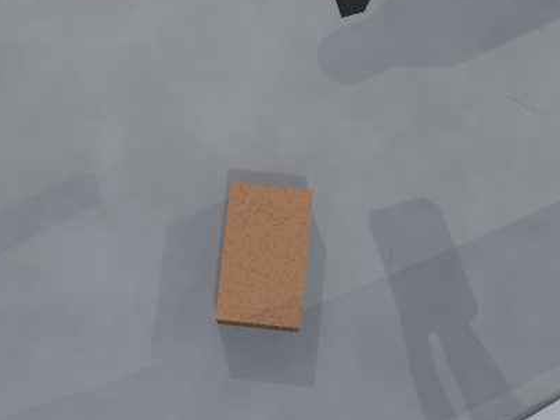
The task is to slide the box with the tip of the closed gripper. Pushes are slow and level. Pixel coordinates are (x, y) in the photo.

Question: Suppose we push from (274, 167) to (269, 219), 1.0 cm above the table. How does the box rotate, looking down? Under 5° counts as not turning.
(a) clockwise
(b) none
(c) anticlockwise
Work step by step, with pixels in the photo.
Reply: In the photo, it goes mostly down.
The center of mass is at (264, 258).
The push's line passes through the center of mass.
Pushing down, through the center of mass, slides it with almost no turn.
Answer: b
